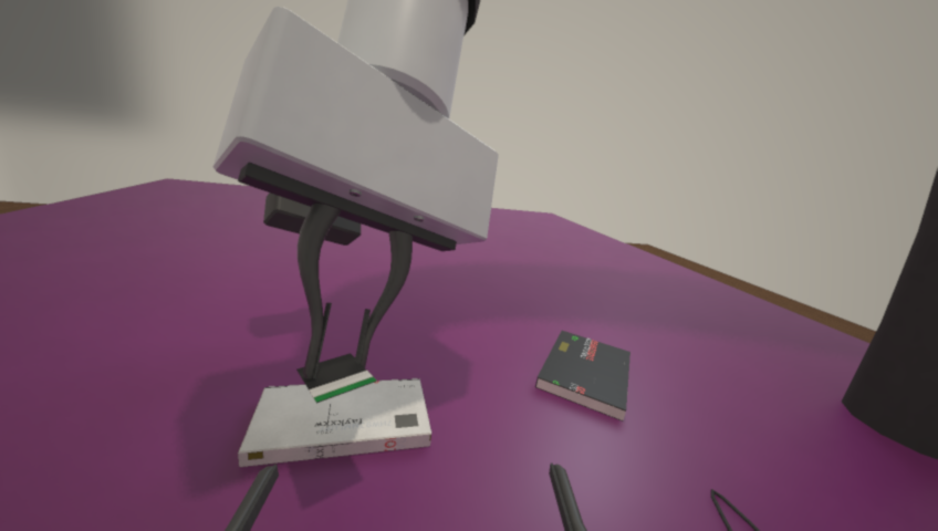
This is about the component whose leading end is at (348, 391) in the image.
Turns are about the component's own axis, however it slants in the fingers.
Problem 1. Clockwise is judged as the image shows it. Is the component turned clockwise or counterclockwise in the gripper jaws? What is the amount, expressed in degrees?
22° counterclockwise
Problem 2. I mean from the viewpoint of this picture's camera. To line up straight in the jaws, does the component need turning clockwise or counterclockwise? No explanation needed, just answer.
clockwise
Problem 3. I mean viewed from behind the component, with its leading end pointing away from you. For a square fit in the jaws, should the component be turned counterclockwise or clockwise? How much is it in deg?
22° counterclockwise
